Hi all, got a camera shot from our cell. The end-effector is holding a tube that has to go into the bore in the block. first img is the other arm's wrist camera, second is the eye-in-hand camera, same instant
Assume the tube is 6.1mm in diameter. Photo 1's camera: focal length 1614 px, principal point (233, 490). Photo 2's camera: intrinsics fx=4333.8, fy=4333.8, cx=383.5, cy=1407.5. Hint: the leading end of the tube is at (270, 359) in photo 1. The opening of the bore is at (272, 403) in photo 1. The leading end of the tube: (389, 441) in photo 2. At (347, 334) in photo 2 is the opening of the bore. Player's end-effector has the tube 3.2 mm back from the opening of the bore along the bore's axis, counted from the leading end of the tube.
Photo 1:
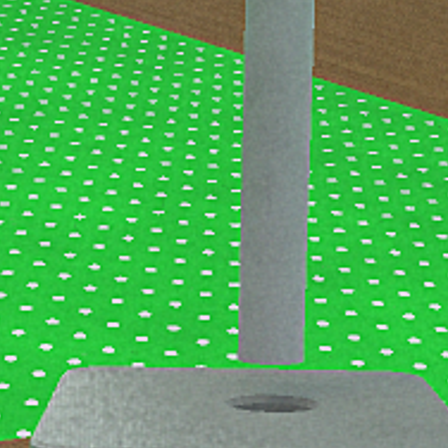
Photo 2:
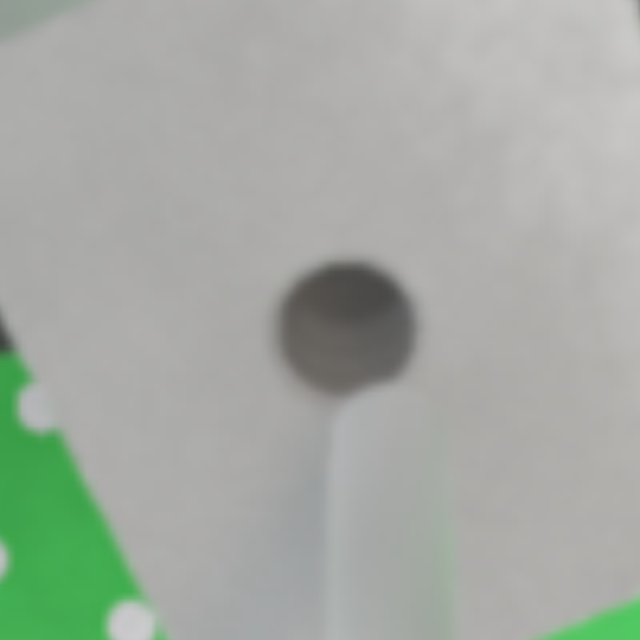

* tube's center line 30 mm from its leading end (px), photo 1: (279, 22)
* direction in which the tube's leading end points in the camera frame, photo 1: [-0.02, 0.97, 0.23]
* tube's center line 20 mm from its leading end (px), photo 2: (393, 589)
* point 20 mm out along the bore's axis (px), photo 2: (347, 474)
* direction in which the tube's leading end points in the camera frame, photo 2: [-0.01, -0.54, 0.84]
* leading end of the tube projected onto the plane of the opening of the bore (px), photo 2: (389, 419)
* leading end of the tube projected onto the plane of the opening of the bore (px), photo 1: (269, 393)

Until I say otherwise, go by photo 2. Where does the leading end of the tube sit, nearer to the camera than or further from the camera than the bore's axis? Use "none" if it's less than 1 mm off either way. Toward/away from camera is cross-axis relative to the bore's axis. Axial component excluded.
further

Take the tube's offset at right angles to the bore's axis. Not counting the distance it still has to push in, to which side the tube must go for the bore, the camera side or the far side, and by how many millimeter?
To the camera side, 5 mm.

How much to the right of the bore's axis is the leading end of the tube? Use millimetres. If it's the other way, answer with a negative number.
2

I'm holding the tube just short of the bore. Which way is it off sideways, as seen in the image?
Right.
